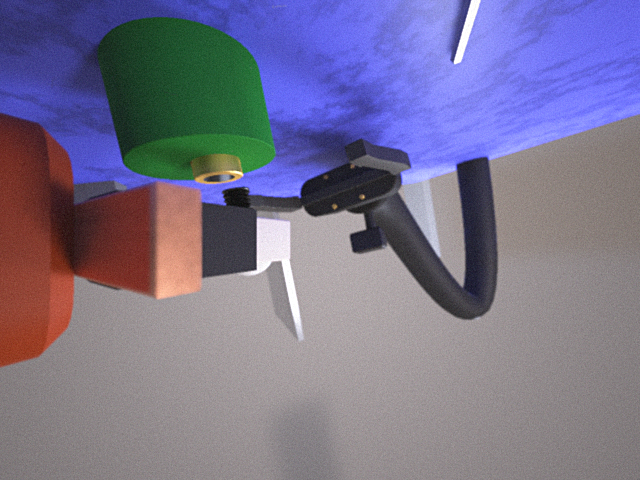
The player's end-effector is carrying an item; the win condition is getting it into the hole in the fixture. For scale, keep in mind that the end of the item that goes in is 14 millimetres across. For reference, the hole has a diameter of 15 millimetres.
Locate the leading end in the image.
[235, 189]

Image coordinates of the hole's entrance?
[219, 178]

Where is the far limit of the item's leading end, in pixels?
[235, 192]

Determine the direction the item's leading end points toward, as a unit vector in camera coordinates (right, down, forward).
[-0.19, -0.98, -0.07]

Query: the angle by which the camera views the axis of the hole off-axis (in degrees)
76

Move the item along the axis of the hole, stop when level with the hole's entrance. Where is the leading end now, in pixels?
[232, 174]

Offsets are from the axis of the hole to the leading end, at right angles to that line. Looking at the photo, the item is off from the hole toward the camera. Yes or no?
Yes

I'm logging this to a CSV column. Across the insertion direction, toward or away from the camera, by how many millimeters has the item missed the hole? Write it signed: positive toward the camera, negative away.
6
